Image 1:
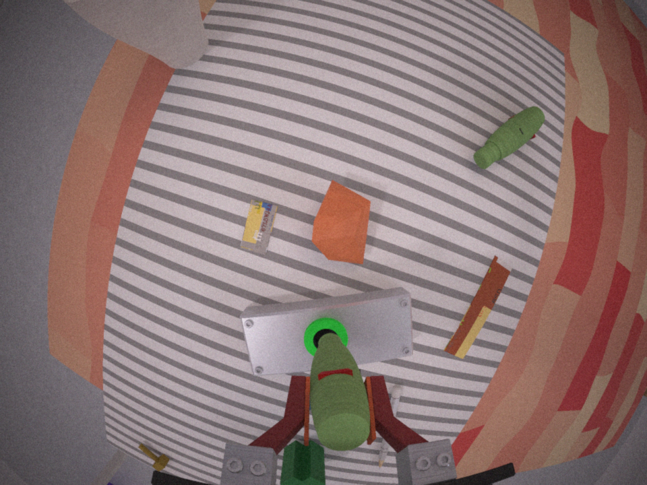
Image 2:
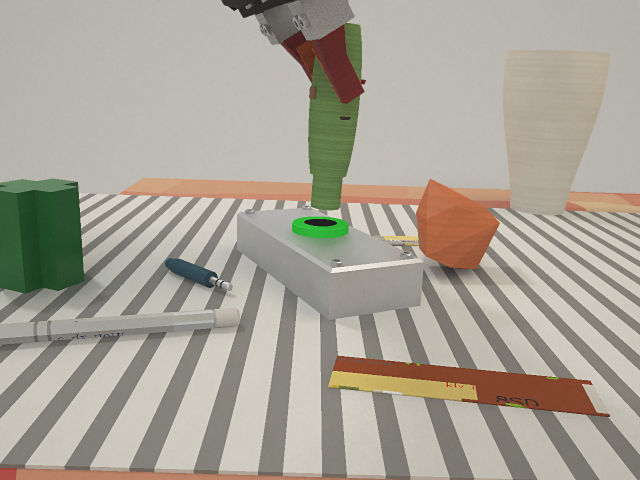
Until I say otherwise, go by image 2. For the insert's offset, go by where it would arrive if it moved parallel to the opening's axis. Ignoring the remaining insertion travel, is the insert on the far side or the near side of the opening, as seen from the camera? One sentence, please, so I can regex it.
It is on the near side.

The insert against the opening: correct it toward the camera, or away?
away

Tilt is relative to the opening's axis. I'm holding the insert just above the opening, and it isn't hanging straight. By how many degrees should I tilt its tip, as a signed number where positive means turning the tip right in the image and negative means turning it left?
3°

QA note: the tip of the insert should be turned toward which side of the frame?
Right

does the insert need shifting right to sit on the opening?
no
